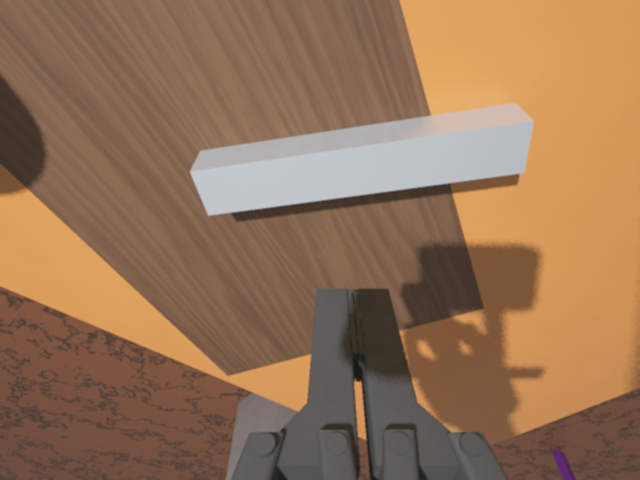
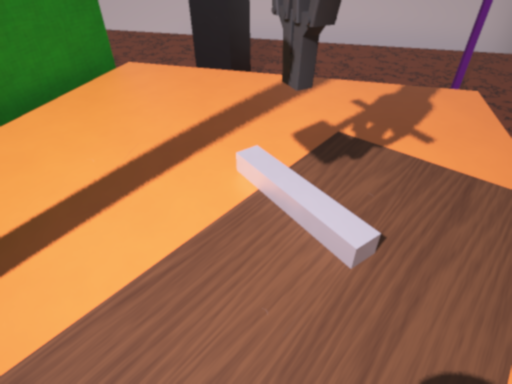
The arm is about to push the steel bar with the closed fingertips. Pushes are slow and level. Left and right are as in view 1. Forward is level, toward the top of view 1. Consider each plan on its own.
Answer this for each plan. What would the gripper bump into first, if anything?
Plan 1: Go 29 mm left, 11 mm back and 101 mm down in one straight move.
Nothing
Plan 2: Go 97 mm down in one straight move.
Nothing
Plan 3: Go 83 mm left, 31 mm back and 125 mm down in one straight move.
The steel bar
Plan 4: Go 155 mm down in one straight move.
The steel bar
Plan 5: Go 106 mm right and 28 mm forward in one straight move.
Nothing
